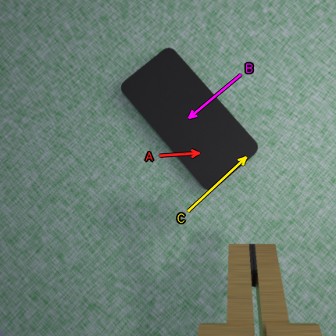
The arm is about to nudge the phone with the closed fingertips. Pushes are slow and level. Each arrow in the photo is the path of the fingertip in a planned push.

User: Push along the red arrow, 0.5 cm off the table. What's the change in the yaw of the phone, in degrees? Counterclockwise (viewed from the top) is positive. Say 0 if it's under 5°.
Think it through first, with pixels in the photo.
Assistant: The push goes from (160, 155) to (198, 153).
In the photo, it goes mostly right.
The center of mass is at (189, 118).
The push's line passes below the center of mass.
Pushing right, below the center of mass, turns it counterclockwise.
Answer: 21
